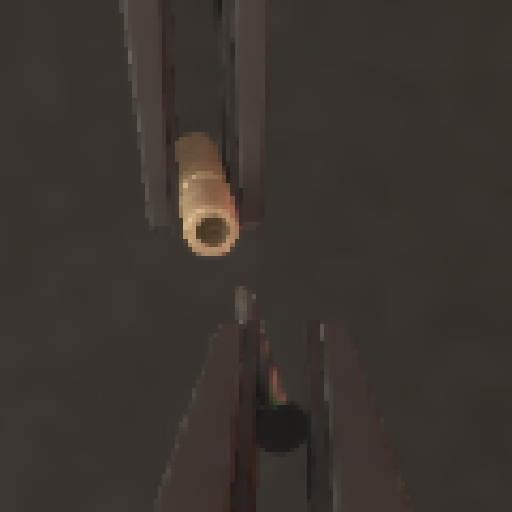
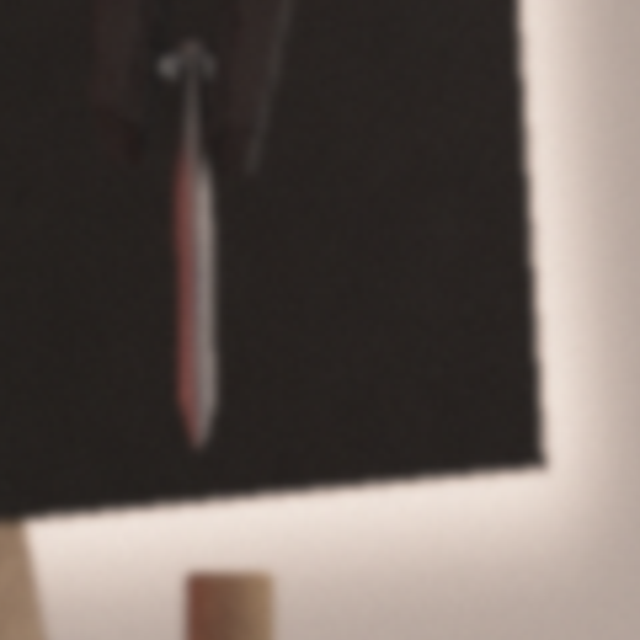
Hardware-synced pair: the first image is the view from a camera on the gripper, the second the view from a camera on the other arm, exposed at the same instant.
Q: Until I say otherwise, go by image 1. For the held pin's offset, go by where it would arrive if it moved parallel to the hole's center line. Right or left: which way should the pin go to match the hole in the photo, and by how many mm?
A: Left, 1.7 mm
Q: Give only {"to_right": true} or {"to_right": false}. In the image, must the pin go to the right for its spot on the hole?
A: {"to_right": false}
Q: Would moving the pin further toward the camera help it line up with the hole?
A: Yes
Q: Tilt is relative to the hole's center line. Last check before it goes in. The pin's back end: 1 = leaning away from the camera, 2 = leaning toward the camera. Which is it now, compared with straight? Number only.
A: 1
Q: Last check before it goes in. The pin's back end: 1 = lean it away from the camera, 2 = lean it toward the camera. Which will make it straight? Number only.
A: 2
